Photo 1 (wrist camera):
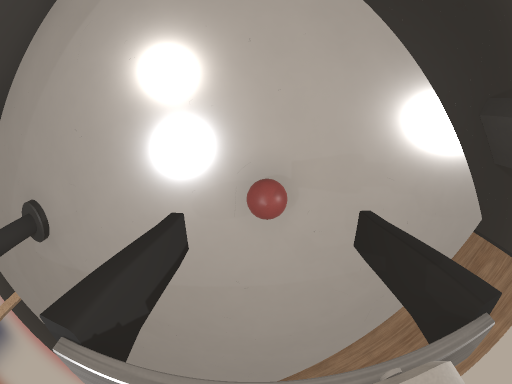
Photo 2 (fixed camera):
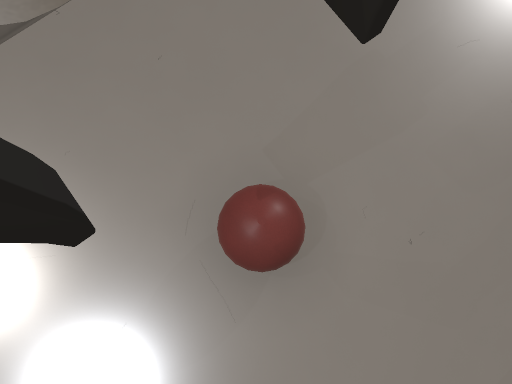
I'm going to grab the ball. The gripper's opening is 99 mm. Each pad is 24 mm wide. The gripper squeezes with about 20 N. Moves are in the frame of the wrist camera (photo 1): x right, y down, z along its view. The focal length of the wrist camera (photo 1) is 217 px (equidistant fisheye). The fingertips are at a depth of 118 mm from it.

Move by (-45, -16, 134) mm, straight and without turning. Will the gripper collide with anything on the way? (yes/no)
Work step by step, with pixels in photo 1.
Path of the gripper's tip: (274, 233) to (226, 197)
Height above the table: 156 mm to 22 mm
After 118 mm, a finger hits the ball at (277, 205).
Answer: yes

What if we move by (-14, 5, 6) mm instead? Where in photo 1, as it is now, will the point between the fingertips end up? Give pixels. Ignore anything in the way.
(248, 239)

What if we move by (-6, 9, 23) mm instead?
(261, 240)

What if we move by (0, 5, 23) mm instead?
(271, 233)

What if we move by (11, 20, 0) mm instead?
(292, 267)

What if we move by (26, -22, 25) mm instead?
(309, 193)

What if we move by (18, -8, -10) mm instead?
(310, 220)

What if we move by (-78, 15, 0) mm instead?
(144, 253)

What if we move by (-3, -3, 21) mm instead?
(266, 222)
